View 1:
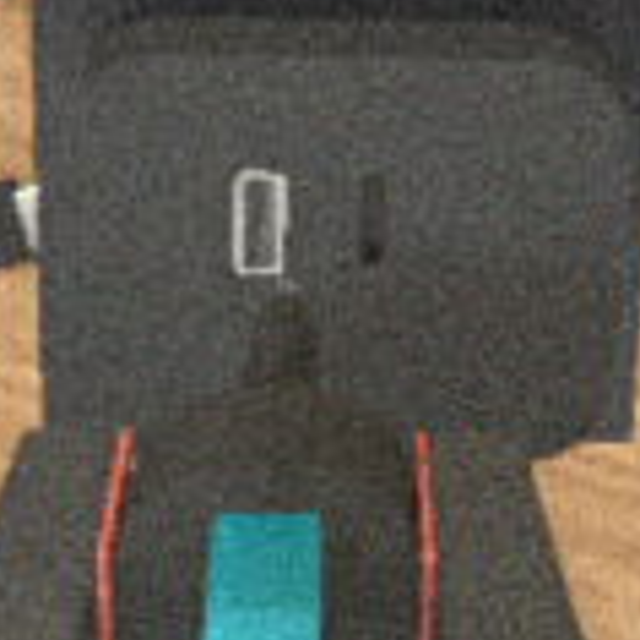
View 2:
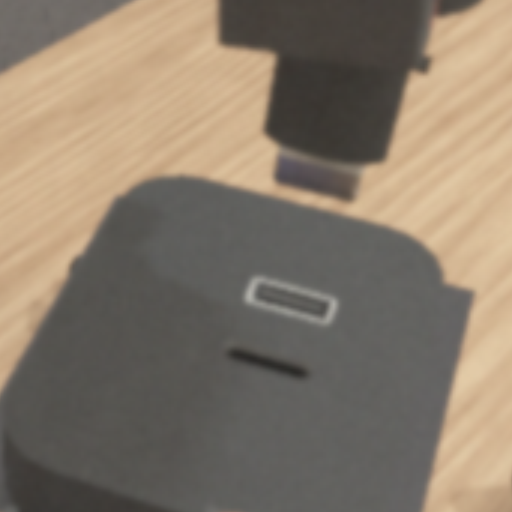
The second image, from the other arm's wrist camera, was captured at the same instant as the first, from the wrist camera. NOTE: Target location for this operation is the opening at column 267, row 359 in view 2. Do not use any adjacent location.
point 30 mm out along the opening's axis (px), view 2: x=301, y=202
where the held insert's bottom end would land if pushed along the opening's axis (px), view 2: x=285, y=316
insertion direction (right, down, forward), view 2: [-0.02, 0.69, 0.73]
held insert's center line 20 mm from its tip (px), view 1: x=278, y=437
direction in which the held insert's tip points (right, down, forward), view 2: [-0.02, 0.69, 0.73]
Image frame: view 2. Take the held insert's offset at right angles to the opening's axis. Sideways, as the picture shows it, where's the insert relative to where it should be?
Too far right
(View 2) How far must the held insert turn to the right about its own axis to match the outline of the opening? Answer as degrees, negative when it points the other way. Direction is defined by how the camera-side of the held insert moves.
0.0
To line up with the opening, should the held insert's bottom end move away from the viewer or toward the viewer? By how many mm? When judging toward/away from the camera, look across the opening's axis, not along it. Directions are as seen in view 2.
10.0 mm toward
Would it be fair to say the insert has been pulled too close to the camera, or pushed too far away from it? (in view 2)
pushed
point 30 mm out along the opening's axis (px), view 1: x=379, y=355
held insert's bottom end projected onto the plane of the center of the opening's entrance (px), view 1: x=291, y=222
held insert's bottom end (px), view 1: x=284, y=327
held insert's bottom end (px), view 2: x=314, y=189
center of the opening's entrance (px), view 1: x=372, y=224
